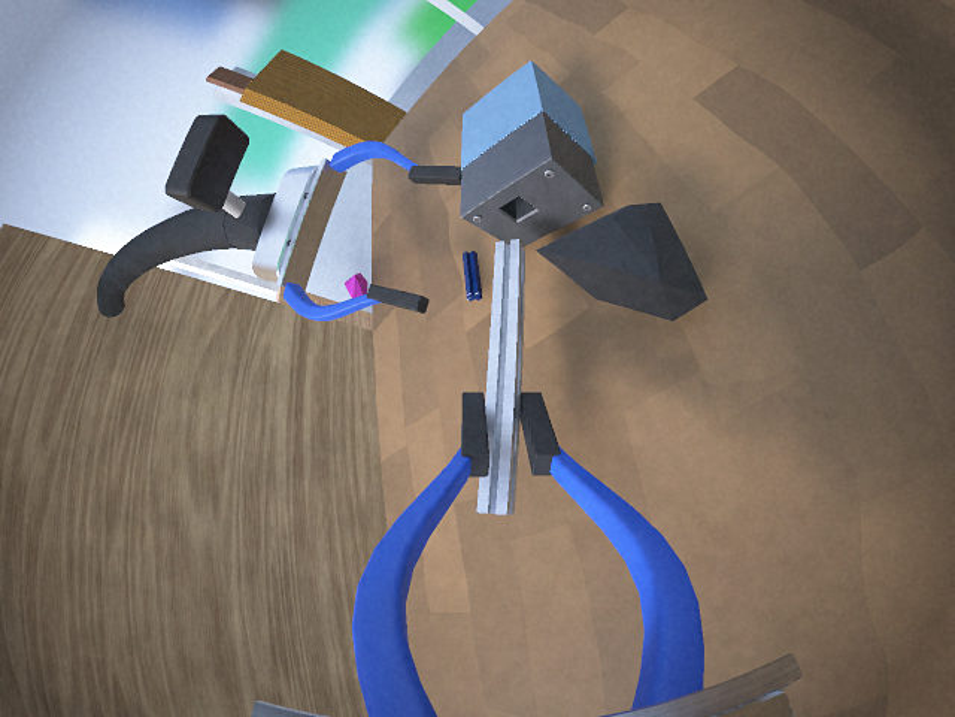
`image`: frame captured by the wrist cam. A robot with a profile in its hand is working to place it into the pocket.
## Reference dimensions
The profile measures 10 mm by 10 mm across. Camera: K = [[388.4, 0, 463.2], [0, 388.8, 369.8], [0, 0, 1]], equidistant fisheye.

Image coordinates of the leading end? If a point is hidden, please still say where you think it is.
[510, 247]

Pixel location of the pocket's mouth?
[517, 210]

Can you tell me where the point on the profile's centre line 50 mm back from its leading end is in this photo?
[506, 360]

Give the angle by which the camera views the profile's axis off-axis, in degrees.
53°

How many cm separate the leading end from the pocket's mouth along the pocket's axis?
1.78 cm

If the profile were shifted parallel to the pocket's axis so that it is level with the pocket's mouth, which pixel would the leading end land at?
[509, 215]

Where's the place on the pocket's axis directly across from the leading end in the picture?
[520, 242]

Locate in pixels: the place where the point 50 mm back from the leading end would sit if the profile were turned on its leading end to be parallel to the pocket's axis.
[514, 361]

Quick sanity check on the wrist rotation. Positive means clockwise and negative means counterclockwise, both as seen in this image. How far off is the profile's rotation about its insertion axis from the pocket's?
27°

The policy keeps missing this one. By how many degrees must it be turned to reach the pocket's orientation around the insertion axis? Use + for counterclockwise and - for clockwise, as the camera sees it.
27°

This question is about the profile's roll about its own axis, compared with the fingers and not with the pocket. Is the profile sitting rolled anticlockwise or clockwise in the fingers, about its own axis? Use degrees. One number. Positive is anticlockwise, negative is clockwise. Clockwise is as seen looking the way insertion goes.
21

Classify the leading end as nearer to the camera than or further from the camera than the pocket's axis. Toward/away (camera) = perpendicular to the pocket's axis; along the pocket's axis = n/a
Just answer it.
further

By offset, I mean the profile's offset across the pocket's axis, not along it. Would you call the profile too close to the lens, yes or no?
No

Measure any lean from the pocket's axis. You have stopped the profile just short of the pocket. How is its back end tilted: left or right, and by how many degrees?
Left, 4°

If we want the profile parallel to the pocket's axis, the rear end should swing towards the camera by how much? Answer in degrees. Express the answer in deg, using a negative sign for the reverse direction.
-2
